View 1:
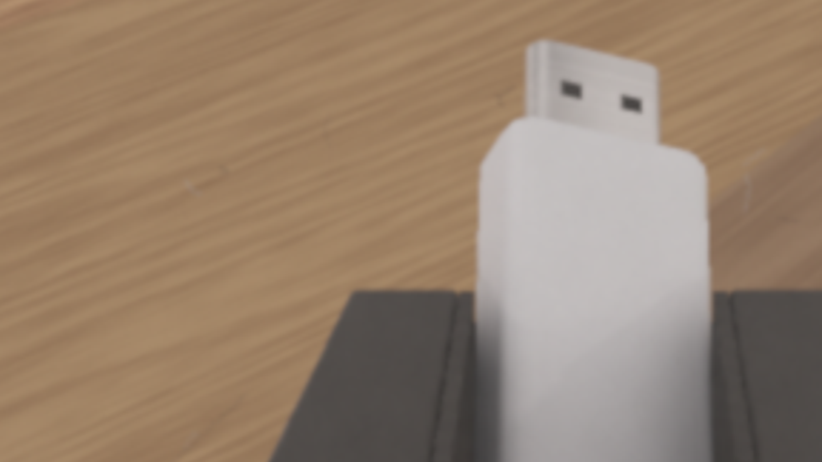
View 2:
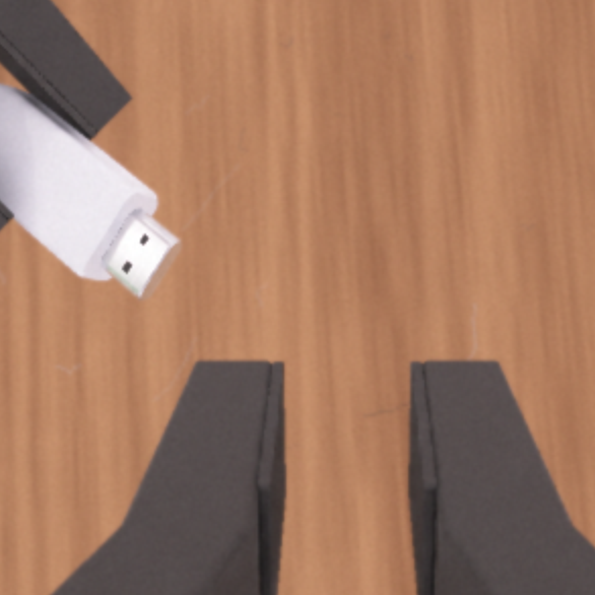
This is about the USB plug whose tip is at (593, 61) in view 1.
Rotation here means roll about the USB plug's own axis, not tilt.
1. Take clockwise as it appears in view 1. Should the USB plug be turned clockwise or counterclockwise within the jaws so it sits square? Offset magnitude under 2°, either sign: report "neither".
counterclockwise
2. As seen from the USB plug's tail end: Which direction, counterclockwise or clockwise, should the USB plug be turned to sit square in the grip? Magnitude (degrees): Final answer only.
counterclockwise, 22°
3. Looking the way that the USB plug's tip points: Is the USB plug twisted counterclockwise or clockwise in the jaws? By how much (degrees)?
clockwise, 22°
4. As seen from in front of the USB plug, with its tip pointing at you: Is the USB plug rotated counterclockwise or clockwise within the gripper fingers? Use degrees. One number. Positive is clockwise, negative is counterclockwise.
-22
